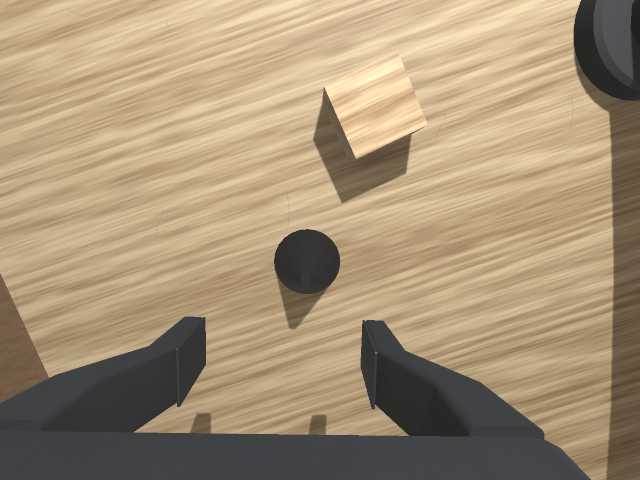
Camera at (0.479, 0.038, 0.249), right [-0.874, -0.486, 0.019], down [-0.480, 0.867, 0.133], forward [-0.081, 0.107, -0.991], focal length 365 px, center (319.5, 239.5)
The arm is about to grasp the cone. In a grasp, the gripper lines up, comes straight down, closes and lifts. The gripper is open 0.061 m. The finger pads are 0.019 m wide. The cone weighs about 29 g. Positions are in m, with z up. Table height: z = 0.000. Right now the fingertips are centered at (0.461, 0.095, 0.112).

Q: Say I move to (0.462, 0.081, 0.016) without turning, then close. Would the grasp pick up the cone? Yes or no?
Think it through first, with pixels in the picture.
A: Open fingertips: (257, 261) and (351, 263)
Their height above the table: 0.016 m
Way in: clear.
The fingers overlap it by 0.034 m from their tips.
Width at the pads: 0.032 m
Once gripped, the pads press on it about 20° from head-on.
Weight: about 29 g
Center of mass: (306, 266), 0.003 m horizontally from the middle of where it's gripped
The pads can hold that.
Answer: Yes

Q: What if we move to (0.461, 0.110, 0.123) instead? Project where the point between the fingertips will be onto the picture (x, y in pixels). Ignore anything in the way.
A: (263, 387)

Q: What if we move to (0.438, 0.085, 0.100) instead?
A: (344, 333)
